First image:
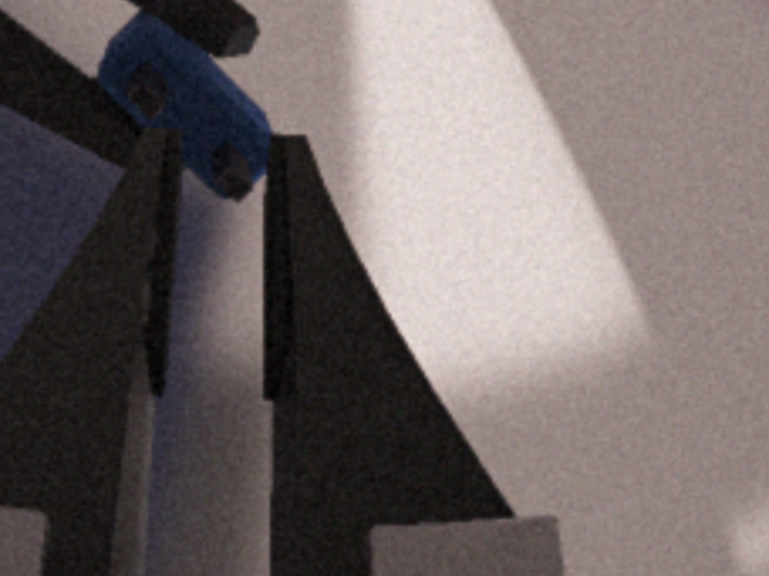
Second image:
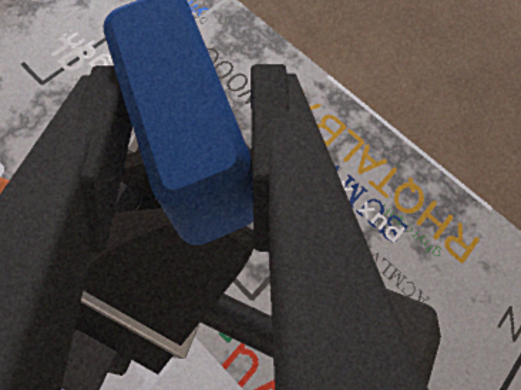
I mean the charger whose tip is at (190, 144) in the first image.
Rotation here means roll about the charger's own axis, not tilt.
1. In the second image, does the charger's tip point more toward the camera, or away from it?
away

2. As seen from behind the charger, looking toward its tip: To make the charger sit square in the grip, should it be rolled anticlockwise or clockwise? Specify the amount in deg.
21° clockwise
